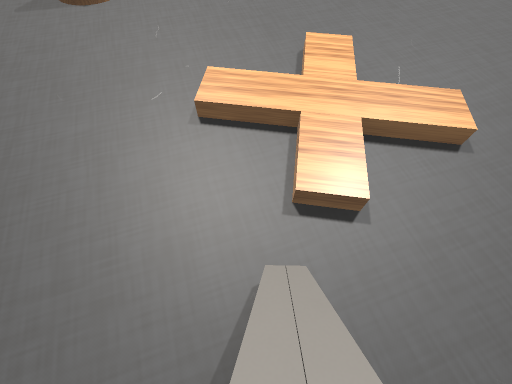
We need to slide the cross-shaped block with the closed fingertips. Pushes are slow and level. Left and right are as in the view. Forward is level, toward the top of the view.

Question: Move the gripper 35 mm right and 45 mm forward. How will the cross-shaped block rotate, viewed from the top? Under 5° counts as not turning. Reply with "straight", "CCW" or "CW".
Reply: CCW

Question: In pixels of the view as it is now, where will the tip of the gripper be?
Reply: (358, 168)

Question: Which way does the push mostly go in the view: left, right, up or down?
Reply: up
